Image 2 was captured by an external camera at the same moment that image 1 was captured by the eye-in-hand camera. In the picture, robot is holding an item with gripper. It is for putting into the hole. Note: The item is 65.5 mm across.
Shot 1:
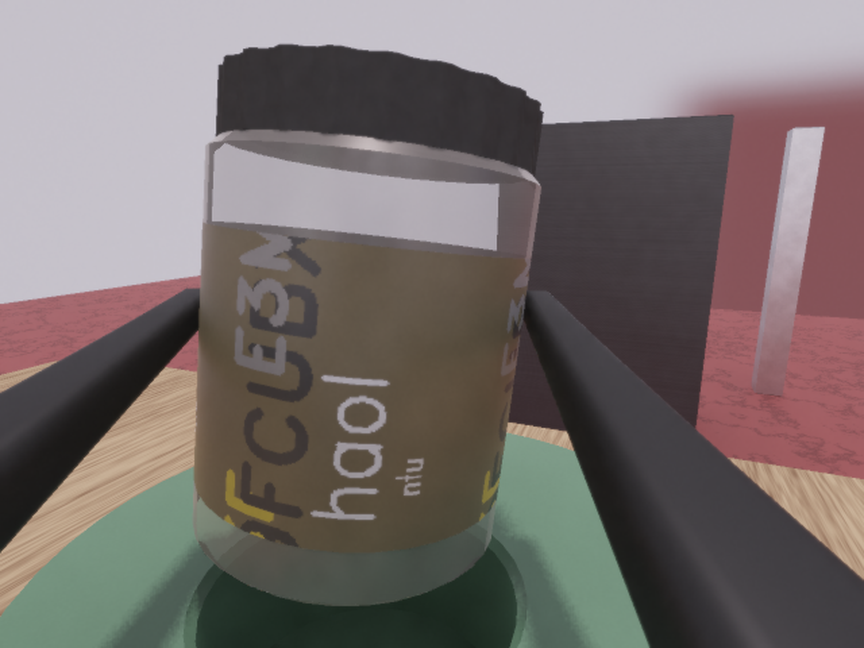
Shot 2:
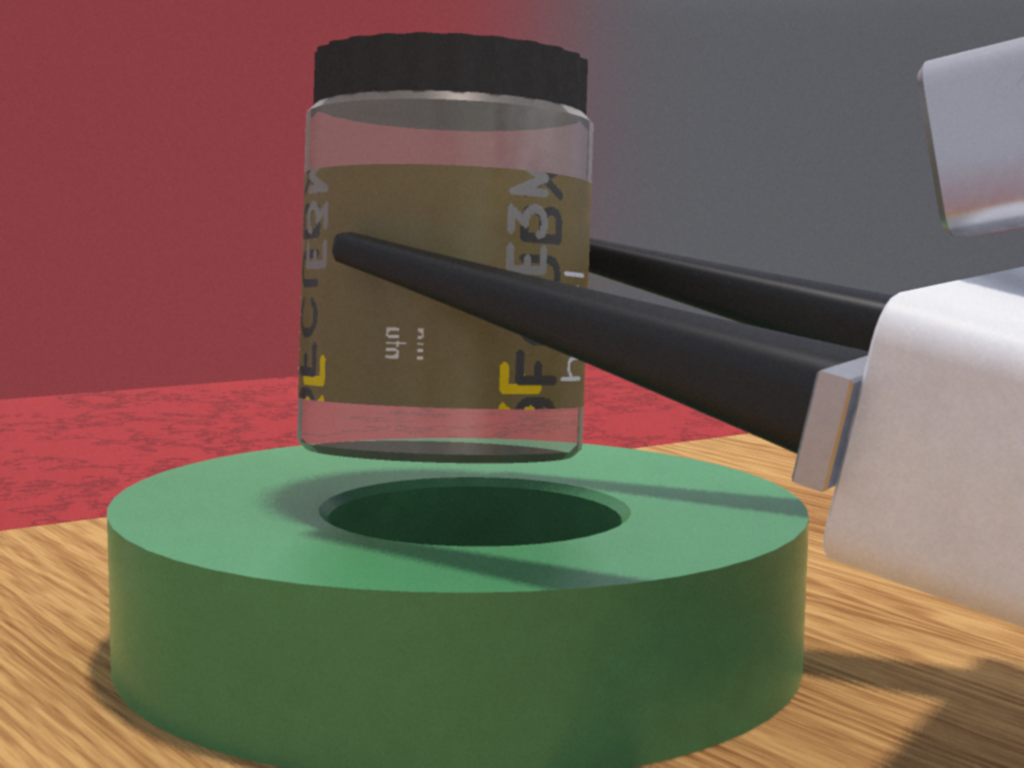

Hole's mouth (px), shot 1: [362, 584]
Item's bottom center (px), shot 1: [348, 511]
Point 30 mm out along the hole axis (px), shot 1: [359, 458]
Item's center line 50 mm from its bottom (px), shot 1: [368, 296]
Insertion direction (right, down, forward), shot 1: [-0.01, 0.98, 0.21]
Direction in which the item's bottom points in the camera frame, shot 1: [-0.11, 0.98, 0.18]
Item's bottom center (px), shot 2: [439, 451]
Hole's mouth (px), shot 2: [475, 508]
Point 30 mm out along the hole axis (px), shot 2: [476, 379]
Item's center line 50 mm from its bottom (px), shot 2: [446, 233]
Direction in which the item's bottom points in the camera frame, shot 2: [-0.03, 1.00, 0.03]
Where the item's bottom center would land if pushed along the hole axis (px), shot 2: [439, 507]
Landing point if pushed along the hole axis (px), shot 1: [350, 562]
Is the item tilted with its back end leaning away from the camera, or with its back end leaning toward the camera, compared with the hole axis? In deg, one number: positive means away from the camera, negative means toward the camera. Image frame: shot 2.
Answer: 6
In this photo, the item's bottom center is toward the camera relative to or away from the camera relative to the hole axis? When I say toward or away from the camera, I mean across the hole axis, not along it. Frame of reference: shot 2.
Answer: Away
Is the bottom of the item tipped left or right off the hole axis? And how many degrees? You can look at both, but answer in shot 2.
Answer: Left, 1 degree
